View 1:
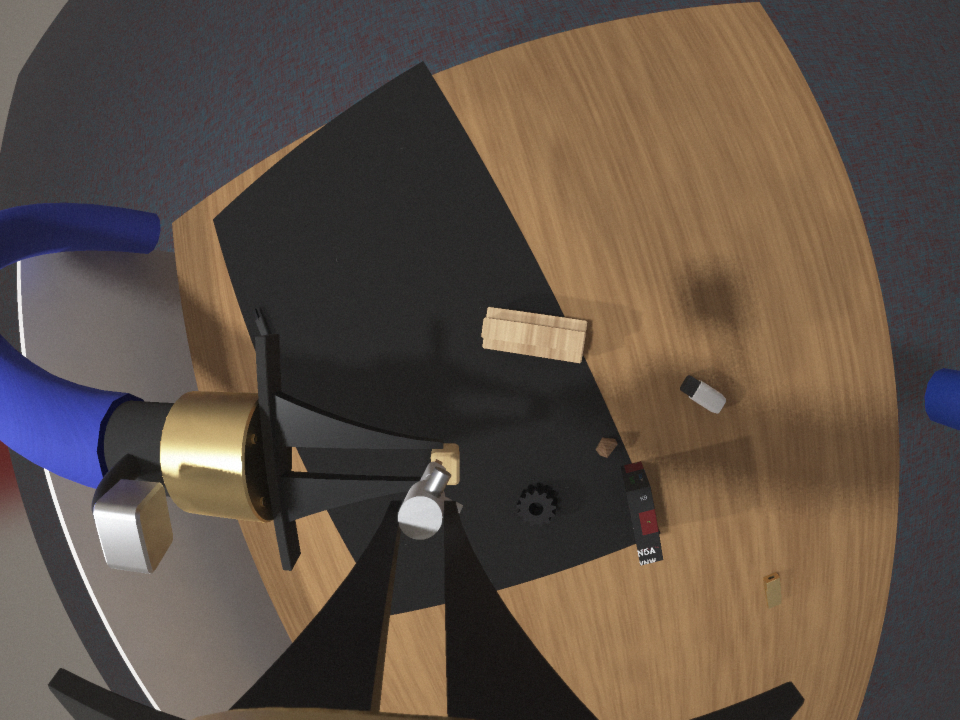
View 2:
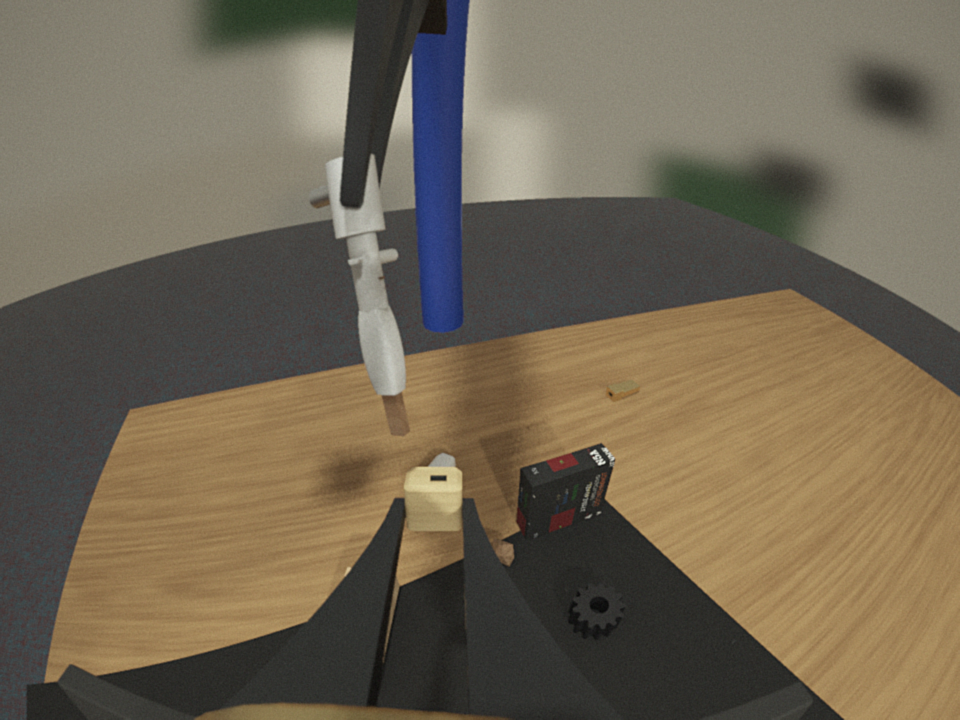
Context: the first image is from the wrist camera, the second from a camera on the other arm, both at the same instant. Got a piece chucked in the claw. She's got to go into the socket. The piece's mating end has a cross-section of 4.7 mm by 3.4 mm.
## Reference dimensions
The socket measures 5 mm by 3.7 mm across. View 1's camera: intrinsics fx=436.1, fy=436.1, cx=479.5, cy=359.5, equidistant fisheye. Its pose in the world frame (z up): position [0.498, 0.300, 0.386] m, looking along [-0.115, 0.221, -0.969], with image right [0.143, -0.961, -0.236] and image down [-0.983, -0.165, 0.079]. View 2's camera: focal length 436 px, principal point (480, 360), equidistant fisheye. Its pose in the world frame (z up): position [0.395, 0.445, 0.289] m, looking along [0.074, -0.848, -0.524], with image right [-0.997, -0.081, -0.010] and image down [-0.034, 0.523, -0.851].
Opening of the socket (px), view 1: (442, 473)
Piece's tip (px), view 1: (437, 464)
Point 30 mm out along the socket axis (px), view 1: (440, 498)
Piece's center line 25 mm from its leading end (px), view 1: (433, 477)
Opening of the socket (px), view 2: (438, 478)
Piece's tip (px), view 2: (400, 433)
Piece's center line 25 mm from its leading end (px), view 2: (382, 350)
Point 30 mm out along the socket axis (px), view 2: (436, 384)
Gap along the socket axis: 16 mm
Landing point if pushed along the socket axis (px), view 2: (403, 480)
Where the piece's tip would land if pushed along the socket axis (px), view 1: (438, 453)

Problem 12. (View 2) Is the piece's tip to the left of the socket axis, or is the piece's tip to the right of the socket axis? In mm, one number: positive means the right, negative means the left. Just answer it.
-11

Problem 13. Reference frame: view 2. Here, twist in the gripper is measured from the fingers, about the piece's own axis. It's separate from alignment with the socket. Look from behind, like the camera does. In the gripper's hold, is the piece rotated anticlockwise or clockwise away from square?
It's rotated clockwise by 27 degrees.

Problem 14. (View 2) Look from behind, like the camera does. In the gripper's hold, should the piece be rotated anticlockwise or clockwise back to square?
It should be rotated anticlockwise by 27 degrees.

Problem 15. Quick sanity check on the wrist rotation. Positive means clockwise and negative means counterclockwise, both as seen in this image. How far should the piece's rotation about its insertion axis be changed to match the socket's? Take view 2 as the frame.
-27°

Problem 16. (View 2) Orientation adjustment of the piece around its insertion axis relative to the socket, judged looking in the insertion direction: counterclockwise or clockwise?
counterclockwise

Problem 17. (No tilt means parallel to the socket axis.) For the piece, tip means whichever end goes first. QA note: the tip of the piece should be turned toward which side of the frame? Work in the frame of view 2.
Left

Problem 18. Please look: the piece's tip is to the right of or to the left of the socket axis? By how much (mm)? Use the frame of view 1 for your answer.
3 mm left

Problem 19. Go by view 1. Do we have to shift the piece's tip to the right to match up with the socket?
Yes
